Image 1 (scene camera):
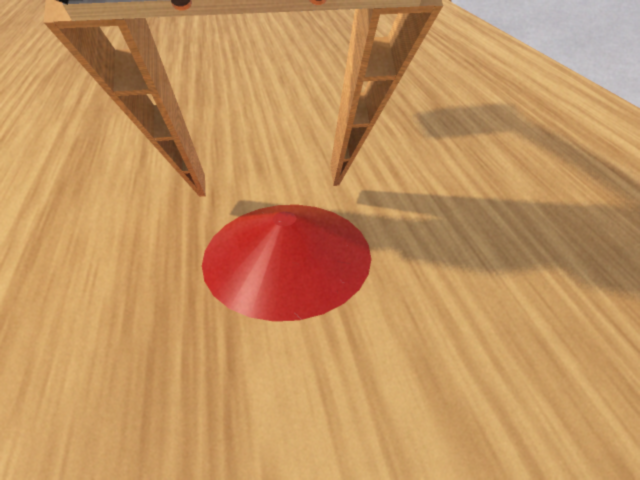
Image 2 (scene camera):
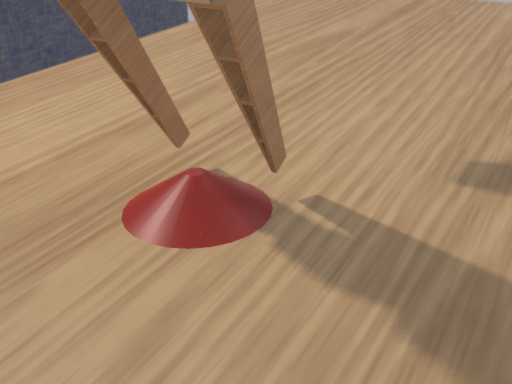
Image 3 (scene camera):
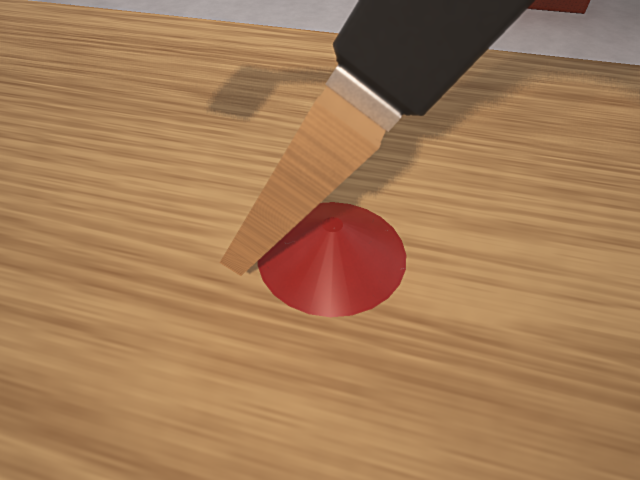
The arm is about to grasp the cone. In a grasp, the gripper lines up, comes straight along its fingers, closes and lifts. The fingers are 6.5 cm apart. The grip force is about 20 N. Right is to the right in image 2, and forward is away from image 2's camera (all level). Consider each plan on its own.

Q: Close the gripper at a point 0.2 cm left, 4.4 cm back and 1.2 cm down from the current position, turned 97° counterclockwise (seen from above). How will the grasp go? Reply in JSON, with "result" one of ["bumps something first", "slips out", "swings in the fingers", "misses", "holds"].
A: {"result": "slips out"}

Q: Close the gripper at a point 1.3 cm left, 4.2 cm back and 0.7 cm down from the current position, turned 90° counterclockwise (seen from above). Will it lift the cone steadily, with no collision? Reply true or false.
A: false

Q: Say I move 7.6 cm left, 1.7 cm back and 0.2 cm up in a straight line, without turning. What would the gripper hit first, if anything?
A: The cone
